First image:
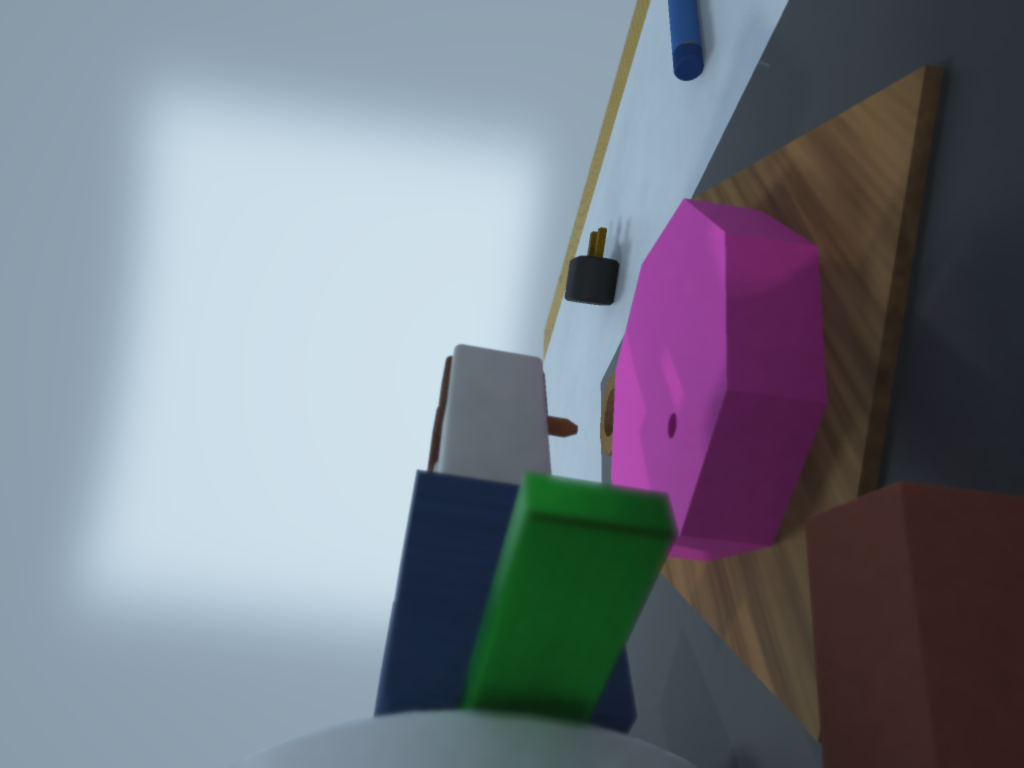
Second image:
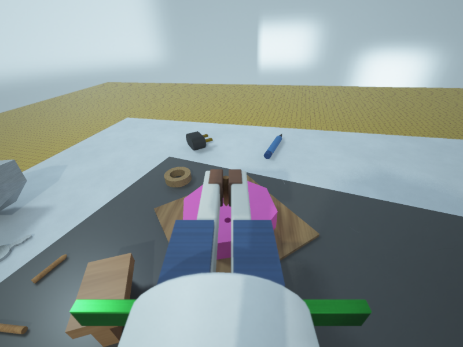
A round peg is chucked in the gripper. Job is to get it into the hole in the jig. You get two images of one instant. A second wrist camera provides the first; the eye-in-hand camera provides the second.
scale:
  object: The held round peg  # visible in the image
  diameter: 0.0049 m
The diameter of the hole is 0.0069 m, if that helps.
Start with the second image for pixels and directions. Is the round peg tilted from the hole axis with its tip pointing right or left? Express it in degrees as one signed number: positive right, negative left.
-2

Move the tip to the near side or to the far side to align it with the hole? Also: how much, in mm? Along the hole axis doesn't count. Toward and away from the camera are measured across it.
far side, 7.6 mm

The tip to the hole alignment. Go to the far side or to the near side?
far side
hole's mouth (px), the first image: (672, 425)
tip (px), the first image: (577, 429)
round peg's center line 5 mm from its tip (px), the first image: (558, 426)
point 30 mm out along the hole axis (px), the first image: (562, 411)
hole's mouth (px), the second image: (227, 220)
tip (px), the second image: (226, 205)
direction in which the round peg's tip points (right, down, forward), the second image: [0.00, 0.83, 0.56]
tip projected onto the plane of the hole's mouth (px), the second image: (227, 225)
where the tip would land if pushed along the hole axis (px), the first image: (677, 442)

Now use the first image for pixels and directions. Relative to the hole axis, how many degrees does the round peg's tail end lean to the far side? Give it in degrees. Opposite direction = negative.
-1

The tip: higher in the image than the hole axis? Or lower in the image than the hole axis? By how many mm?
lower, 4.4 mm

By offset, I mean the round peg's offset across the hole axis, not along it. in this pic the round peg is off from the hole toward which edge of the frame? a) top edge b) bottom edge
b
